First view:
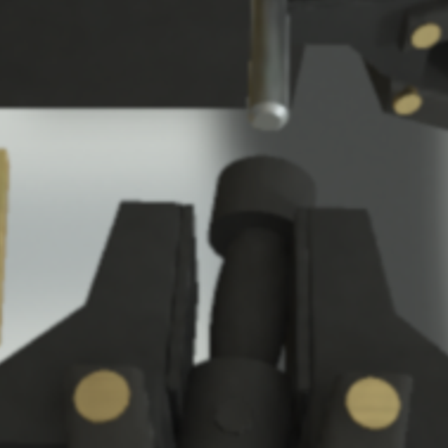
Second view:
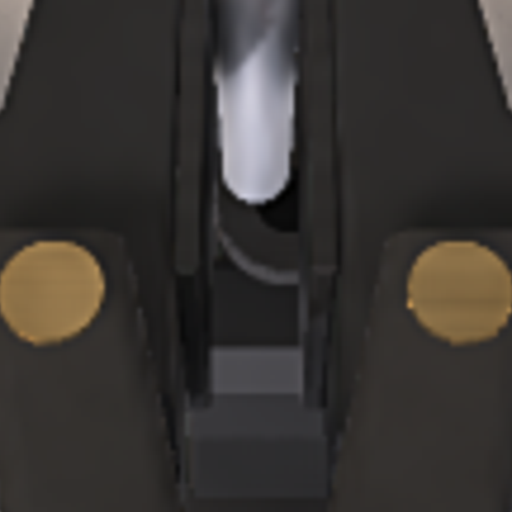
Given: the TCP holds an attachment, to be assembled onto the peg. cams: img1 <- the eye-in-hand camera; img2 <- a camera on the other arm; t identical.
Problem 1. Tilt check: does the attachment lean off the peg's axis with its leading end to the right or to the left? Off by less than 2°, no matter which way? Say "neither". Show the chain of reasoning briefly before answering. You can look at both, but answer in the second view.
Leading end at (288, 199)
30 mm back along its center line: (280, 244)
If it were straight, that would be at (282, 272)
The difference has a component of 1.9 px to the left
At about 9.99 px/mm, that's 1.9 / 9.99 = 0.2 mm
Its rear end leans asin(0.2 / 30) = 0° that way
So: neither
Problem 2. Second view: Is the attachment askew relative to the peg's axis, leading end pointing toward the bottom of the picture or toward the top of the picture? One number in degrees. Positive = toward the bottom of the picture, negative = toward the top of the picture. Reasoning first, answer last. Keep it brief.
Leading end at (288, 199)
30 mm back along its center line: (280, 244)
If it were straight, that would be at (282, 272)
The difference has a component of 27.7 px toward the top of the picture
At about 9.96 px/mm, that's 27.7 / 9.96 = 2.8 mm
Its rear end leans asin(2.8 / 30) = 5° that way, so its leading end points toward the bottom of the picture
So: 5
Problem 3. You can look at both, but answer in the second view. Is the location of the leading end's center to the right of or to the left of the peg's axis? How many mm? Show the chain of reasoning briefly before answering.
Leading end at (288, 199), peg at (256, 172)
Gap along the axis ≈ 8.4 mm
Pushed straight on, it lands at (290, 173)
Its miss has a component of 34.1 px to the right
Scale that way ≈ 12.89 px/mm
Offset = 34.1 / 12.89 = 2.6 mm
So: 2.6 mm right
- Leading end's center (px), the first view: (266, 187)
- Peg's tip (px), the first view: (267, 121)
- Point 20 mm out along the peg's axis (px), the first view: (265, 255)
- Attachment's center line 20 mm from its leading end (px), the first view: (247, 331)
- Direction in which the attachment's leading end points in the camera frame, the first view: [0.10, -0.81, 0.58]
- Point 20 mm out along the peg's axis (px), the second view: (256, 230)
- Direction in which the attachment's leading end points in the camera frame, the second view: [0.01, -0.30, -0.95]
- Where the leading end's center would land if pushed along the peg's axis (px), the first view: (267, 135)
